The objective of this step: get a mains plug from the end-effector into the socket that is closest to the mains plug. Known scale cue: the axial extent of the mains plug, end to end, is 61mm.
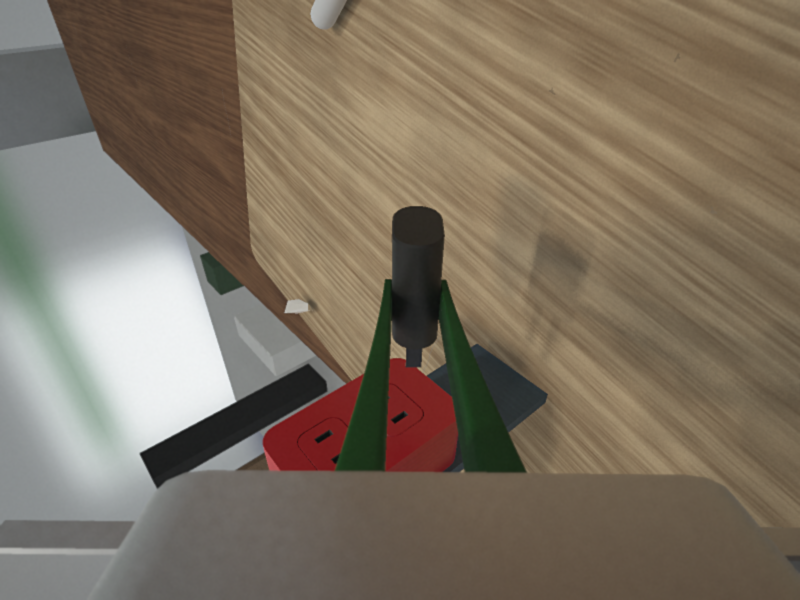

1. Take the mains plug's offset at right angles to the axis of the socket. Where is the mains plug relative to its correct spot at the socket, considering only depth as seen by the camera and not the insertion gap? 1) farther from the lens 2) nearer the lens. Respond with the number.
1
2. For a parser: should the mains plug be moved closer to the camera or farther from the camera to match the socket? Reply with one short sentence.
It should be moved closer to the camera.
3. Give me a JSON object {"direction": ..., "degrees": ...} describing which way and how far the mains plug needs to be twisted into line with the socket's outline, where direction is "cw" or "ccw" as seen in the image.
{"direction": "ccw", "degrees": 40}
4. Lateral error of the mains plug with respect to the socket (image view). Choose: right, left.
Right
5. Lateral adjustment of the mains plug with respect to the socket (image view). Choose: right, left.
Left
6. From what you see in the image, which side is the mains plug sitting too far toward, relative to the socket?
The right
